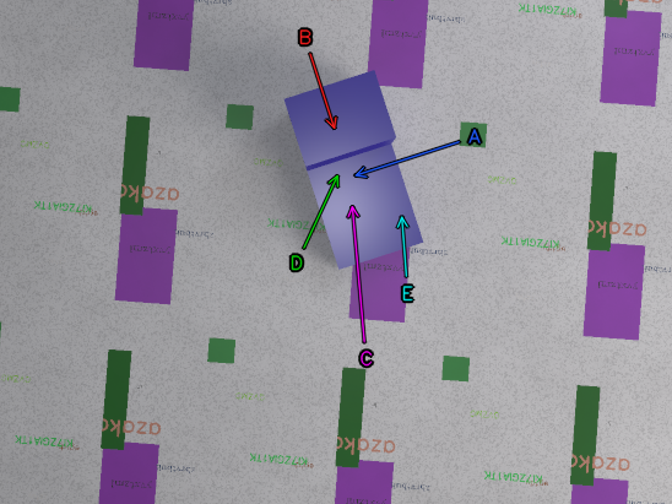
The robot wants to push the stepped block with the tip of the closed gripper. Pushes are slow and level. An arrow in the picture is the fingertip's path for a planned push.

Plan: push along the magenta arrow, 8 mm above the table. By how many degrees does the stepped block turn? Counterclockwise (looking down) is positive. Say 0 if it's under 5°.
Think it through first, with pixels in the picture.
The push goes from [364, 342] to [352, 206].
In the picture, it goes mostly up.
The center of mass is at [348, 153].
The push's line passes through the center of mass.
Pushing up, through the center of mass, slides it with almost no turn.
Answer: 0
